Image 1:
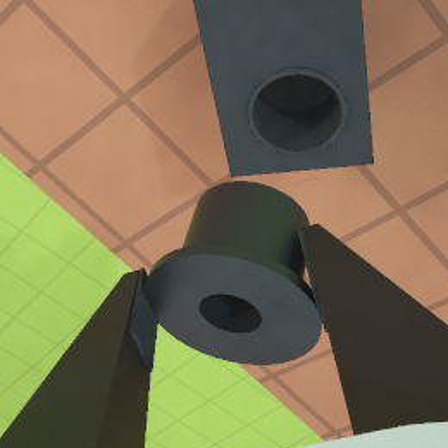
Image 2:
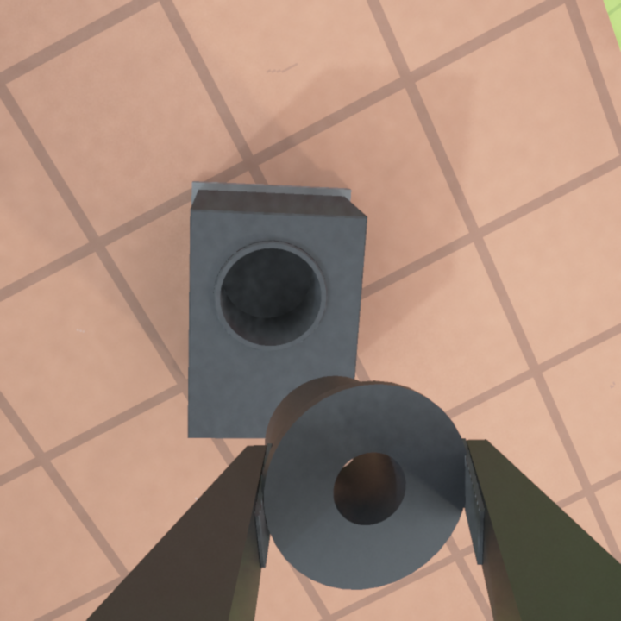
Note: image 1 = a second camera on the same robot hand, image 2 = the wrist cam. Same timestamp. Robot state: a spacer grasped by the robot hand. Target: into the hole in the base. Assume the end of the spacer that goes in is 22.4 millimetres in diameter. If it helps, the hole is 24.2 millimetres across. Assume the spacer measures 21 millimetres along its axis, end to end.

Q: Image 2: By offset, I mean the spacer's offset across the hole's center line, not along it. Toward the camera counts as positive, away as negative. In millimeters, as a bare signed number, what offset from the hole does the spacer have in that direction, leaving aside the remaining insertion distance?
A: -11
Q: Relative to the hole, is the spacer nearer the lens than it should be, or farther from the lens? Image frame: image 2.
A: Farther
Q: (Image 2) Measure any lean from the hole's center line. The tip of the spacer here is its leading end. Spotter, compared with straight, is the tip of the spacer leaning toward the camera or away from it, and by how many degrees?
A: Away from the camera, 5°
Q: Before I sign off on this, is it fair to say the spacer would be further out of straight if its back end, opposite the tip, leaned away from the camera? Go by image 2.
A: No
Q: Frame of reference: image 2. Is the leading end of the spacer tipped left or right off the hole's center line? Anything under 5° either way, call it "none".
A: Left
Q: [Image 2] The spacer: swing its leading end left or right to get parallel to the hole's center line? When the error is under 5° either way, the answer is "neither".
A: Right
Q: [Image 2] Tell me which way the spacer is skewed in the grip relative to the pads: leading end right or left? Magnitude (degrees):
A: Left, 17°
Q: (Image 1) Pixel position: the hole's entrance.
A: (296, 114)
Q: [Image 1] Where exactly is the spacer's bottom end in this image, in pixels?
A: (251, 223)
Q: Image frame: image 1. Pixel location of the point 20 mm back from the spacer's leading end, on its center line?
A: (230, 310)
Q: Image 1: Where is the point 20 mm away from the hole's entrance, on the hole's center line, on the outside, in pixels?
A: (296, 153)
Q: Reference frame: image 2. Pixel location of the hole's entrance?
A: (271, 297)
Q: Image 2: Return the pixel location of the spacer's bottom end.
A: (330, 440)
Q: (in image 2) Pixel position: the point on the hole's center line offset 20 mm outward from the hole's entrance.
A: (275, 322)
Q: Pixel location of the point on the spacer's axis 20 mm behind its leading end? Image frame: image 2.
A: (368, 487)
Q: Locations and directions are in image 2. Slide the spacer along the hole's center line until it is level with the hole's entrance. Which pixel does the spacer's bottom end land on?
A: (301, 334)
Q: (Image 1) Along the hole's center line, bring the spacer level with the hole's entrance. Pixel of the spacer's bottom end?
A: (263, 88)
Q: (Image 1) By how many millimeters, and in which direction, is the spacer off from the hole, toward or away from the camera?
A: 8 mm toward the camera
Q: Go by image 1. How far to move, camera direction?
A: 8 mm away from the camera.
